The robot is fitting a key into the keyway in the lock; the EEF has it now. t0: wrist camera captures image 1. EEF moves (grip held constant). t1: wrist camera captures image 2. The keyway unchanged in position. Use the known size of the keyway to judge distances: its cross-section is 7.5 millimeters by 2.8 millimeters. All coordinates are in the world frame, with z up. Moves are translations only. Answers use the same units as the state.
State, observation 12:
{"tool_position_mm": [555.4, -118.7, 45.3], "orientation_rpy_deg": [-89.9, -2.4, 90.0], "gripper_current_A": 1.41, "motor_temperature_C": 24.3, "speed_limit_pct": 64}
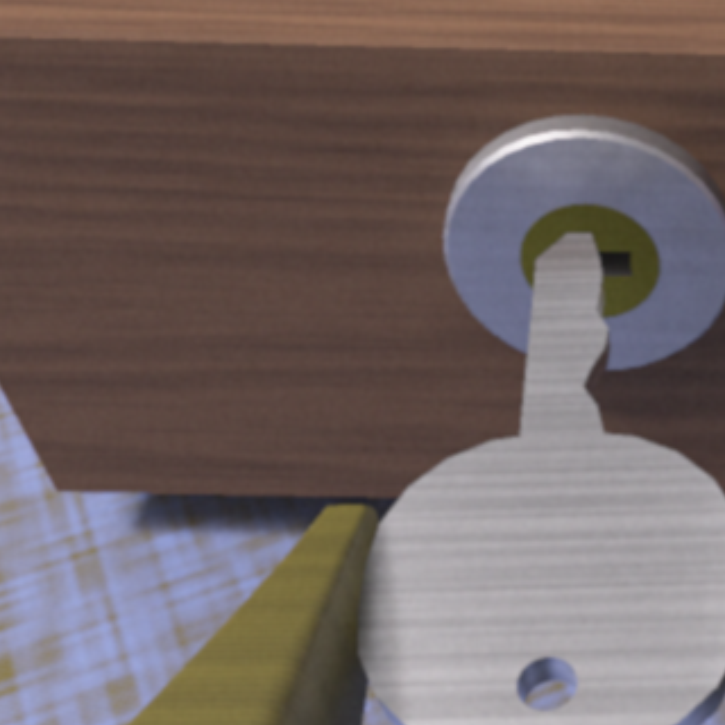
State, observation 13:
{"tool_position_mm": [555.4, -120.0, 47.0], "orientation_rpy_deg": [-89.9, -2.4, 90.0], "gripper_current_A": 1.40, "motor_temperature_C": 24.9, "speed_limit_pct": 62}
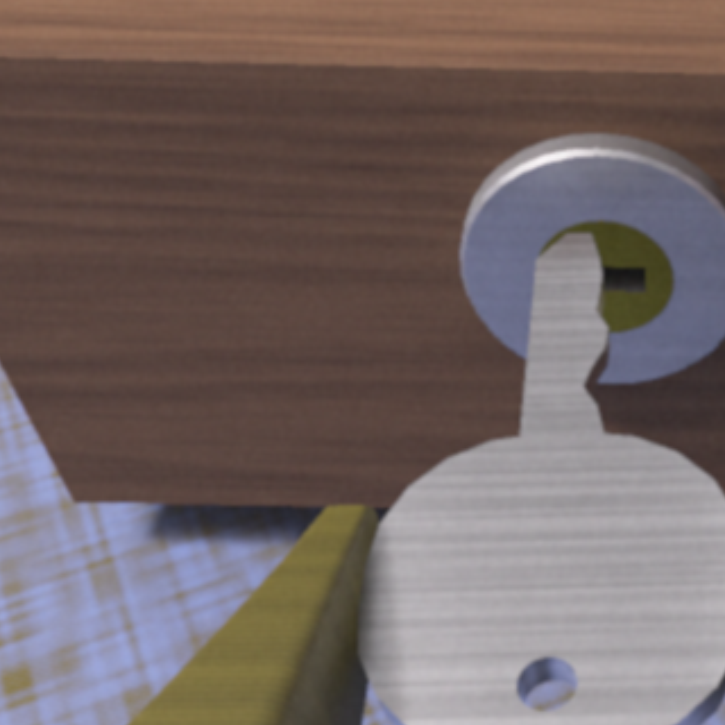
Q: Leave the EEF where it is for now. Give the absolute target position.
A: [555.4, -120.0, 47.0]
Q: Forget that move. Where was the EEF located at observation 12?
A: [555.4, -118.7, 45.3]
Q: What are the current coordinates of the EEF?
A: [555.4, -120.0, 47.0]
